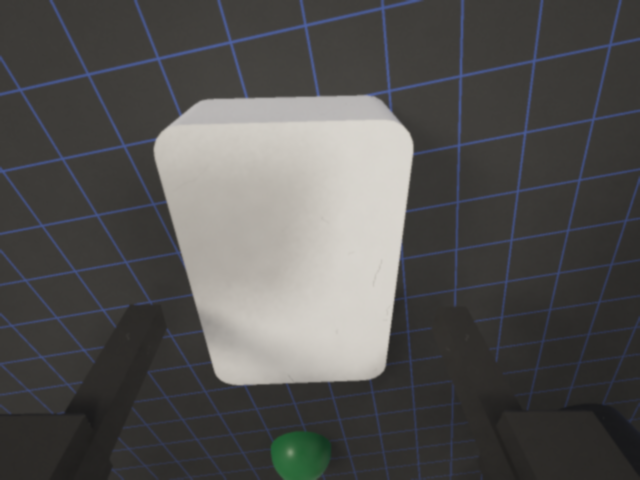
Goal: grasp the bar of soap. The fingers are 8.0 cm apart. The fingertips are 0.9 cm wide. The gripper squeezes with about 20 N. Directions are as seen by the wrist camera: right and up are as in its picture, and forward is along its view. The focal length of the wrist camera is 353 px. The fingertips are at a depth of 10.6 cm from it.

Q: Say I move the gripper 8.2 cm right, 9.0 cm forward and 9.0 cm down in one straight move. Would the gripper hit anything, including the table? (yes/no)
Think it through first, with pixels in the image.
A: Path of the gripper's tip: (301, 312) to (458, 440)
Height above the table: 3.0 cm to 0.6 cm
After 1.8 cm, a finger hits the bar of soap at (203, 331).
Answer: yes
